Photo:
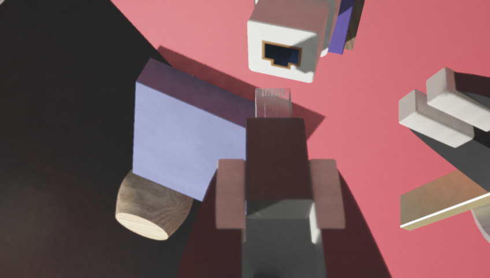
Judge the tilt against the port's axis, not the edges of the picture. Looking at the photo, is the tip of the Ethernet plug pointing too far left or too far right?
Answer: It's pointing too far left.

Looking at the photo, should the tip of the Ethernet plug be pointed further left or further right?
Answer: It should be pointed further right.

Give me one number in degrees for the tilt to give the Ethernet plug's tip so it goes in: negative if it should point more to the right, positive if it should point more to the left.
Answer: -17°

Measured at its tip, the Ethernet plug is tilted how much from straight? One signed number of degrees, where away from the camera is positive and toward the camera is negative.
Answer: +6°

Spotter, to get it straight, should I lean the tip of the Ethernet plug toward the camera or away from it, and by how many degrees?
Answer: Toward the camera, 6°

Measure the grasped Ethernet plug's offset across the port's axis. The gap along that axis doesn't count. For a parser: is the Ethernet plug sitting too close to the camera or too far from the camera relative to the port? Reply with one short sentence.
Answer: It is too far from the camera.

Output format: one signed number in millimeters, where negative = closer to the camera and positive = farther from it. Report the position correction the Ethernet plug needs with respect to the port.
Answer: -9.5
